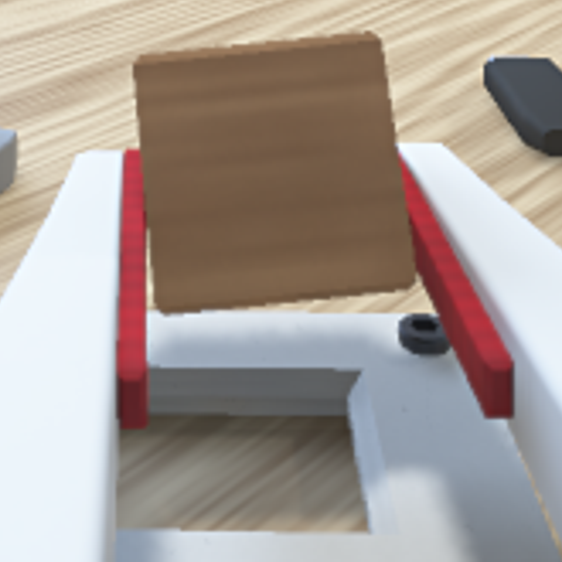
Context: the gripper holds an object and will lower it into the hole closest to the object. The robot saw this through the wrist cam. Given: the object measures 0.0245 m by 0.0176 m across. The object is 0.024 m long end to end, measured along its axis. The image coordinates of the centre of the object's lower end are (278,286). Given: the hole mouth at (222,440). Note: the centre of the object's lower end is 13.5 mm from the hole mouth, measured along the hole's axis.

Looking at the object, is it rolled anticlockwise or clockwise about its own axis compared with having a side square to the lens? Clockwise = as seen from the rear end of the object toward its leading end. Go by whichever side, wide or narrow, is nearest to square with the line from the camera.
Anticlockwise
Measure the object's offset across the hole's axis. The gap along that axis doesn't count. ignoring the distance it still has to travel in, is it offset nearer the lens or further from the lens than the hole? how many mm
further from the lens, 3.8 mm
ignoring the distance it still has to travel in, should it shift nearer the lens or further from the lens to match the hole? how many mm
nearer the lens, 3.8 mm
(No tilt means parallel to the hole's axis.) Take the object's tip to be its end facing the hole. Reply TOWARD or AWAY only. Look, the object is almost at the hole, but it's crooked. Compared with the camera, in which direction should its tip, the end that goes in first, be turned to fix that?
AWAY
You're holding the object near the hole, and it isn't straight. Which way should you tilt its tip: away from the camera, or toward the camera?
away
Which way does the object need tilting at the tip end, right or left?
Left
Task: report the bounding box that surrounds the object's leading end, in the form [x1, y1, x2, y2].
[165, 260, 408, 316]
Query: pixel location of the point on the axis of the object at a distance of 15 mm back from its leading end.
(259,128)
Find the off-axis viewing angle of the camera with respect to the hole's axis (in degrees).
55 deg
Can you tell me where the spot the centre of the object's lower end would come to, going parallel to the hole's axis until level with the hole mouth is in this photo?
(281,416)
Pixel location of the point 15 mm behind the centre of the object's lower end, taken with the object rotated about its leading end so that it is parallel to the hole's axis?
(275,139)
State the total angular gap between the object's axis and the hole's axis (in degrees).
19 deg
